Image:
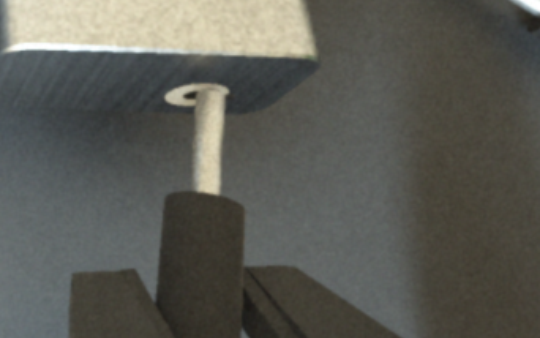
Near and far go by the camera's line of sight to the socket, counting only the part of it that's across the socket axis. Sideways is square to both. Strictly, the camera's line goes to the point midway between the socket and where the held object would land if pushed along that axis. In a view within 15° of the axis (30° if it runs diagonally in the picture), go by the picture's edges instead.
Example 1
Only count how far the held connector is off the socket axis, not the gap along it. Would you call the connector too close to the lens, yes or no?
Yes

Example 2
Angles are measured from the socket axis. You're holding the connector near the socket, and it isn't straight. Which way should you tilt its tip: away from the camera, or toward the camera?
toward

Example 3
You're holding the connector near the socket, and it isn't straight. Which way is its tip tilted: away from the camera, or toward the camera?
away

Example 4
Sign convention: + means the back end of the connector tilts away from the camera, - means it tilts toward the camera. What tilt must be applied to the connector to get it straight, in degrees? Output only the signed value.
+7.1

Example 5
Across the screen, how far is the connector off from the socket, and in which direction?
2.1 mm to the right

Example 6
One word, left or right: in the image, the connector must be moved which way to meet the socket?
left

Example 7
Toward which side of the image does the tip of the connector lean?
Right

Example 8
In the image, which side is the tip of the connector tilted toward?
Right

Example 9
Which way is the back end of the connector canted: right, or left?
It's canted left.
